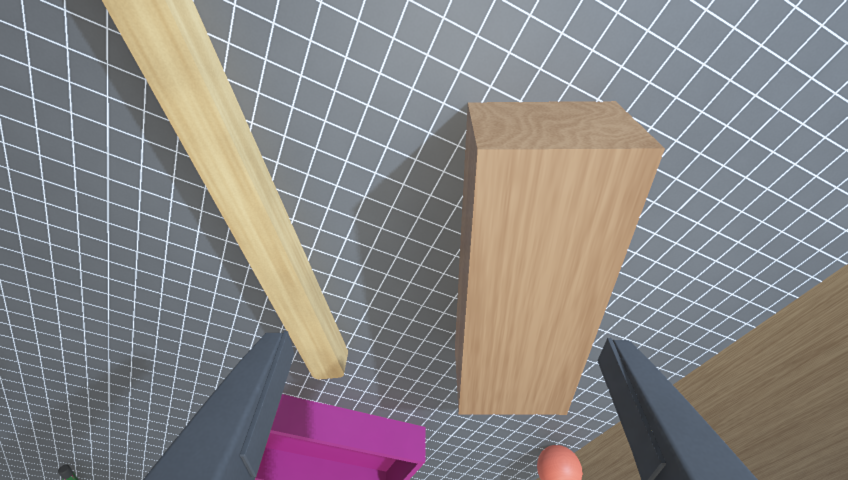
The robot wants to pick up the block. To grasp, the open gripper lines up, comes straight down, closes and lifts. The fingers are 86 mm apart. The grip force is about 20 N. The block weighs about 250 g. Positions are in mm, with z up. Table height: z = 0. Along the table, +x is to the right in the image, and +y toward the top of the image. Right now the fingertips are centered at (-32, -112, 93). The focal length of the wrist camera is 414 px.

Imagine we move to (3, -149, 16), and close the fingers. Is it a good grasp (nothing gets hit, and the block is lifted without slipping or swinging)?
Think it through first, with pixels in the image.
Open fingertips: (421, 264) and (600, 267)
Their height above the table: 16 mm
Way in: clear.
The fingers overlap it by 28 mm from their tips.
Width at the pads: 58 mm
Once gripped, the pads press on it head-on.
Weight: about 250 g
Center of mass: (524, 282), 5 mm horizontally from the middle of where it's gripped
The pads can hold that.
Answer: Yes.

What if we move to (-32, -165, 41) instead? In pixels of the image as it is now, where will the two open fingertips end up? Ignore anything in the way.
(344, 326) and (533, 330)

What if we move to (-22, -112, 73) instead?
(341, 291) and (613, 297)

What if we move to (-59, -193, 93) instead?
(263, 473) and (479, 477)

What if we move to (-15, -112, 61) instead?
(366, 265) and (619, 271)

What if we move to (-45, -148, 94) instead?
(273, 415) and (534, 420)

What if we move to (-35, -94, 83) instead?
(276, 270) and (595, 277)

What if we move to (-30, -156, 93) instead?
(321, 426) and (572, 431)

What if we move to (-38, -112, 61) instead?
(299, 265) and (553, 271)
